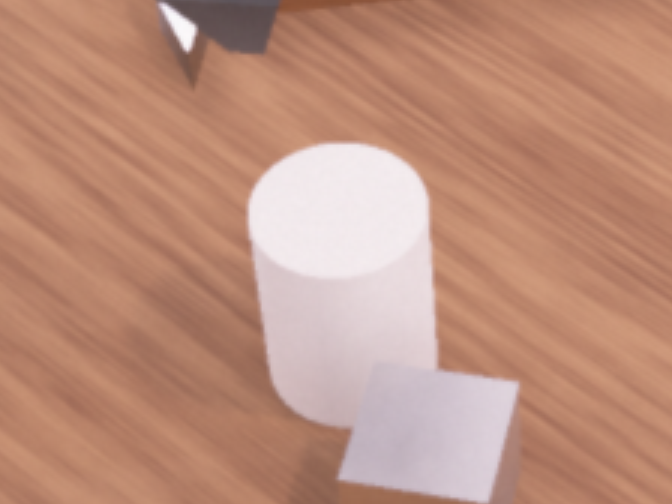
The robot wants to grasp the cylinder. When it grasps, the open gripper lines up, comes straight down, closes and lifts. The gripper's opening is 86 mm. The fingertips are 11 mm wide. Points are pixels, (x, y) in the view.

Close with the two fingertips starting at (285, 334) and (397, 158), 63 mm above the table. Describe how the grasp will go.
It's held firmly, and lifts cleanly.
